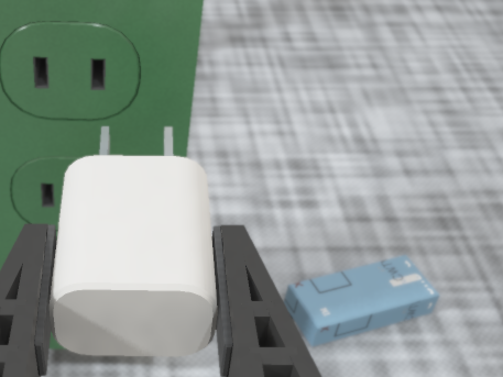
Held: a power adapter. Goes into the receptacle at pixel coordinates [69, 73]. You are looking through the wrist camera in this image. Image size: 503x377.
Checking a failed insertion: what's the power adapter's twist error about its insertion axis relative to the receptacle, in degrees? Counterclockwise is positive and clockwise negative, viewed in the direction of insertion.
1.9°
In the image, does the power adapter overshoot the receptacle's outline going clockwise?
No.
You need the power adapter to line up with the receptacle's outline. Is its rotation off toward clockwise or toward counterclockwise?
It's off toward counterclockwise.
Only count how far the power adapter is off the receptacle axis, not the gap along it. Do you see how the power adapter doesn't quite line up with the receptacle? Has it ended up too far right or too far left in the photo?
It's ended up too far right.
